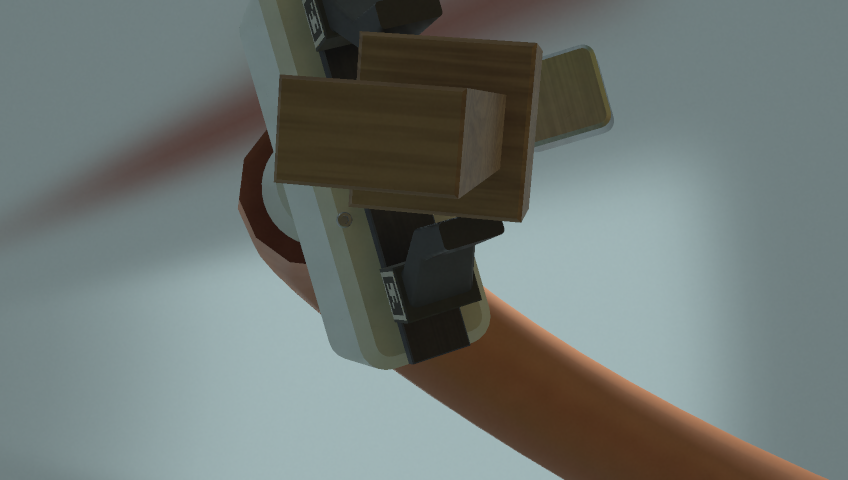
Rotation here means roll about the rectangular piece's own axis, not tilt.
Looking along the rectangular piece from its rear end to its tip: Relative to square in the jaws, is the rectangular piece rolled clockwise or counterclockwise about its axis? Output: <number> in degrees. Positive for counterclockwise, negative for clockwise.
+21
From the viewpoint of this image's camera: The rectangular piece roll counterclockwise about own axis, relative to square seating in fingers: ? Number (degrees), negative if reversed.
-21
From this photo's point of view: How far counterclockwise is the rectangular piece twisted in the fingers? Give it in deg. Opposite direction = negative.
-21
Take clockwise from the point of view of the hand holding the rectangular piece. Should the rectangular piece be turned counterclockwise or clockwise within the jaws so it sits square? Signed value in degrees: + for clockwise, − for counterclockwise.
+21
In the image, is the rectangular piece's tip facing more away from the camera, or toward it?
Toward
